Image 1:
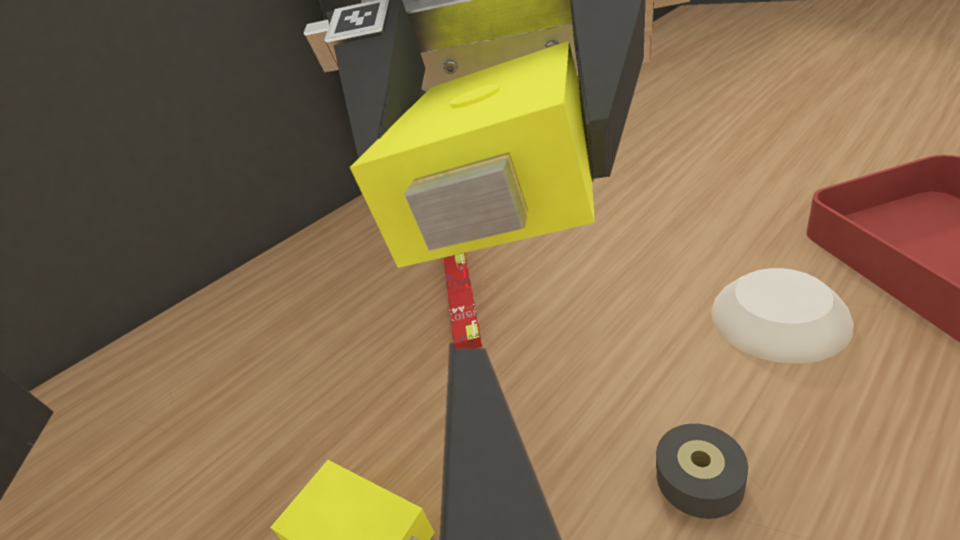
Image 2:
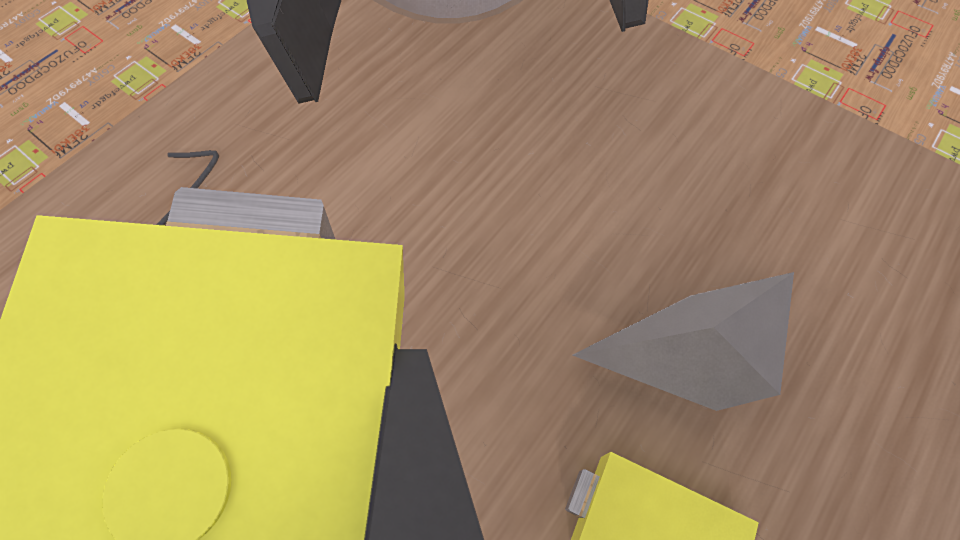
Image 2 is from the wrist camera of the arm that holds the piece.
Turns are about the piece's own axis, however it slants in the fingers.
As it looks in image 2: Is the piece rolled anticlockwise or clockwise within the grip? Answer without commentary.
clockwise

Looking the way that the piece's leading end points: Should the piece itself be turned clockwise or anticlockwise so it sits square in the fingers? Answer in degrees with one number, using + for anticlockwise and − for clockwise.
8

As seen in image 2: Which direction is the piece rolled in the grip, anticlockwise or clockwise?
clockwise

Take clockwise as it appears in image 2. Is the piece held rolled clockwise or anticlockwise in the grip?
clockwise
